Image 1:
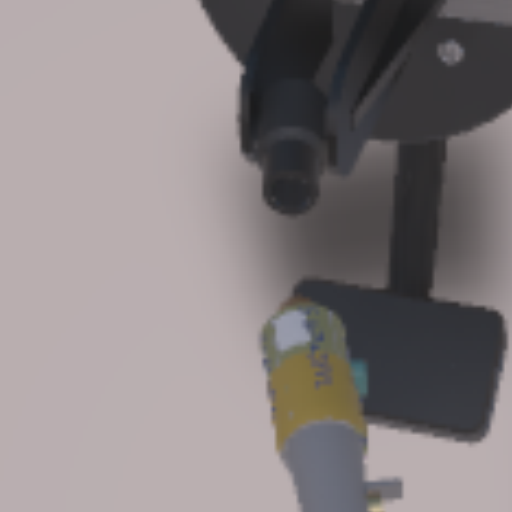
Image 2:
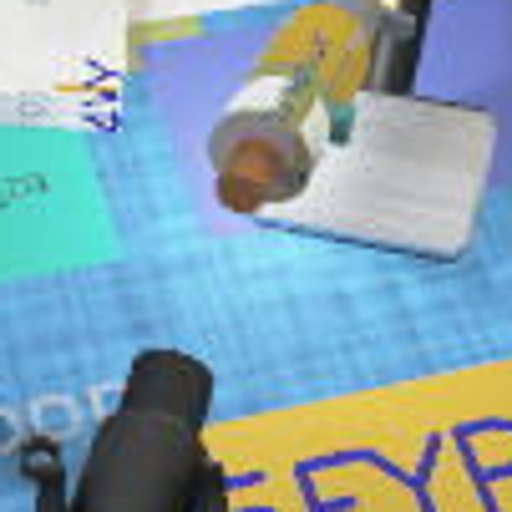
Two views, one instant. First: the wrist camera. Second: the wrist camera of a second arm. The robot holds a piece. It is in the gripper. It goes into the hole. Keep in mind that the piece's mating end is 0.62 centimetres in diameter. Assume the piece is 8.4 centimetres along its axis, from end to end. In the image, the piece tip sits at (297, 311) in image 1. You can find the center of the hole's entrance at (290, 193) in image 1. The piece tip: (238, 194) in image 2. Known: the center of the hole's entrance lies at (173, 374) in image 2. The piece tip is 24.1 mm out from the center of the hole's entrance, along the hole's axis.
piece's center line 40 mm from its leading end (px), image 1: (332, 495)
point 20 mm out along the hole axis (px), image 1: (286, 277)
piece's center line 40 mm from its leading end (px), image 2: (345, 11)
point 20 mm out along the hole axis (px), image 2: (215, 236)
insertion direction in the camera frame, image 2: [-0.26, 0.81, -0.52]
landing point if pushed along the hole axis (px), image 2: (188, 360)
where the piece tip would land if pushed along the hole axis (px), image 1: (301, 209)
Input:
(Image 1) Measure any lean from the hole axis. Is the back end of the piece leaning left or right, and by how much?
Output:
Right, 8°
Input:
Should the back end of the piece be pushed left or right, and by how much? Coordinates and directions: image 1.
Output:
Left, 8°
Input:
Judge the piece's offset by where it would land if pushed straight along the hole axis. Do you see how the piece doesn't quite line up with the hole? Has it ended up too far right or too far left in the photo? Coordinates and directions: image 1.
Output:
It's ended up too far right.
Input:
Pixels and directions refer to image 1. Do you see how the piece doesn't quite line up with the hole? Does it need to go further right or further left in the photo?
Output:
It needs to go further left.
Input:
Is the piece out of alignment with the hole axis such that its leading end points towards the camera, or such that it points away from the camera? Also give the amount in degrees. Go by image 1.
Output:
away, 8°
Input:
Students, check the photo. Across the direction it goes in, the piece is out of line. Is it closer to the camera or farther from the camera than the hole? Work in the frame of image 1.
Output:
Farther
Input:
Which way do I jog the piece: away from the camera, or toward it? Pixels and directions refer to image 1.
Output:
toward
